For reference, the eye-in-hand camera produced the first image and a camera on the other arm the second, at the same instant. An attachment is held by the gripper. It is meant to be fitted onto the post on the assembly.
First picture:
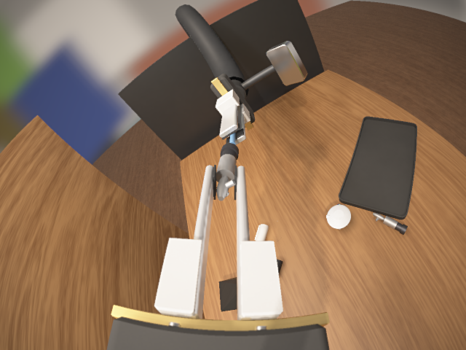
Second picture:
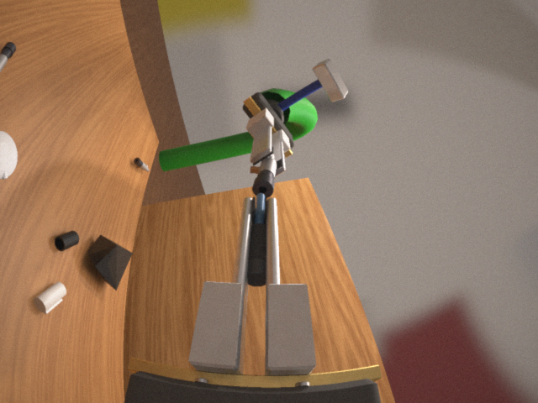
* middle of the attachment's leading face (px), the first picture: [230, 150]
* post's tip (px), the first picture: [232, 144]
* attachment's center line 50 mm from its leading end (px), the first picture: [224, 181]
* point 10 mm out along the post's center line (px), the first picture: [232, 149]
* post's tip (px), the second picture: [260, 196]
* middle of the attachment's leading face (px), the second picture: [262, 189]
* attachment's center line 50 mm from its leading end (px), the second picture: [269, 162]
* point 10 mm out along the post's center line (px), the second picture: [261, 189]
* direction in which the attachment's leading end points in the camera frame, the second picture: [-0.10, 0.56, -0.82]
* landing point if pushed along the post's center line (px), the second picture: [262, 198]
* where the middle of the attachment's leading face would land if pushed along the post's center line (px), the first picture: [230, 144]
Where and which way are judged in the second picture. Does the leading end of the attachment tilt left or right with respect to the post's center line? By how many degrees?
left, 6°
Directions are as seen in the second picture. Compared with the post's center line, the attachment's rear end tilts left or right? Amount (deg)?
right, 6°
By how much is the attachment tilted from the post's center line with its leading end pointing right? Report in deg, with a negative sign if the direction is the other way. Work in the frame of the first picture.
4
